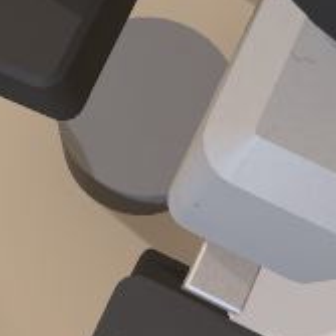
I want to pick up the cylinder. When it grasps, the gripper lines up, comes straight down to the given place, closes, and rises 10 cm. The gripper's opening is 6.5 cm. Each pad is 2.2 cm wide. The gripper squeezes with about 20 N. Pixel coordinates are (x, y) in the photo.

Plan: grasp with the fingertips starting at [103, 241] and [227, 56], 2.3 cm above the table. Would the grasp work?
Yes
